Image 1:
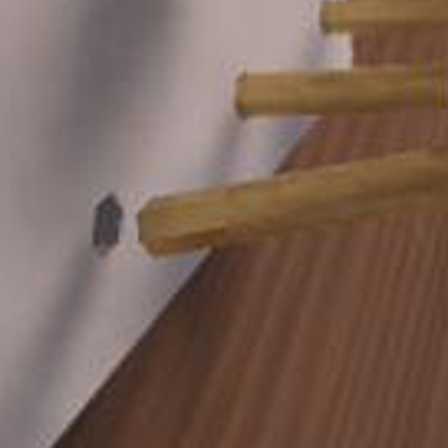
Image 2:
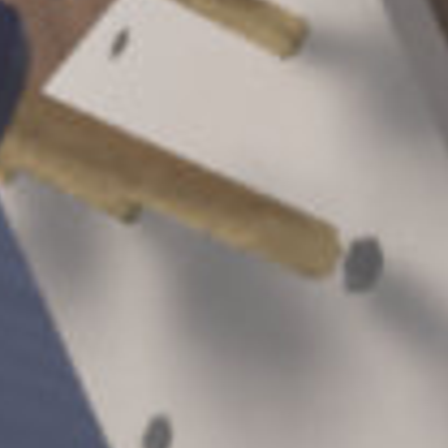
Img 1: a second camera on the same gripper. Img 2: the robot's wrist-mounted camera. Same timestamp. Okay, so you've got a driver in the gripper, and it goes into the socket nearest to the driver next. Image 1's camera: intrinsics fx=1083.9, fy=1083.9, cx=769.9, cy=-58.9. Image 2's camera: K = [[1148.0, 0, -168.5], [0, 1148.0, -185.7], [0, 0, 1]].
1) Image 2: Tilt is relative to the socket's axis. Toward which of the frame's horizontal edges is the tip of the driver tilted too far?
Toward the top edge
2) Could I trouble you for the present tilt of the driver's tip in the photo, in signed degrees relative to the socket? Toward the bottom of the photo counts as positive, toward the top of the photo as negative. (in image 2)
-3°
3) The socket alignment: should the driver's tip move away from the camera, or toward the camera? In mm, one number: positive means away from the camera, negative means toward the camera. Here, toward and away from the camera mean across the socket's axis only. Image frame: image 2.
1.1
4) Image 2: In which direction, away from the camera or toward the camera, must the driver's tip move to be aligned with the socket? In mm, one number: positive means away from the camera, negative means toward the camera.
1.1
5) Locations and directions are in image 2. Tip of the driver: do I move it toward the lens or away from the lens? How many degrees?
Away from the lens, 6°
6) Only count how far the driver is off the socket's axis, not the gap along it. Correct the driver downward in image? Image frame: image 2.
No
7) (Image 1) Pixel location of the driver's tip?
[148, 228]
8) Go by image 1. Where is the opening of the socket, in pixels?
[109, 225]
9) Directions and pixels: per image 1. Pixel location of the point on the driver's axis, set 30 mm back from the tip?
[405, 183]
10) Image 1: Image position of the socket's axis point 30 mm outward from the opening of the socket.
[366, 210]
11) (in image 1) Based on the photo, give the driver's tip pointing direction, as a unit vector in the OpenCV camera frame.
[-0.98, 0.15, -0.13]
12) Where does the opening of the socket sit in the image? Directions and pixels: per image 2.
[361, 264]
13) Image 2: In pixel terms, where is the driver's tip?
[327, 255]
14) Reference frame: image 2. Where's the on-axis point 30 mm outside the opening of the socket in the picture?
[147, 153]
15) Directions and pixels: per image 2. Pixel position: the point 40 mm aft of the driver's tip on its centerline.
[20, 114]
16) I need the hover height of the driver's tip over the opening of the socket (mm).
5.1 mm
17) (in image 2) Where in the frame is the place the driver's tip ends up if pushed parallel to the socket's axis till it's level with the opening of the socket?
[363, 273]
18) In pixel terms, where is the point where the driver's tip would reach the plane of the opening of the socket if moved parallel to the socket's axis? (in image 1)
[103, 231]
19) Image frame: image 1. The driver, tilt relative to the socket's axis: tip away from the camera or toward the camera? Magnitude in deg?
Toward, 1 deg
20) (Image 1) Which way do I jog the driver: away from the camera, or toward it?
away
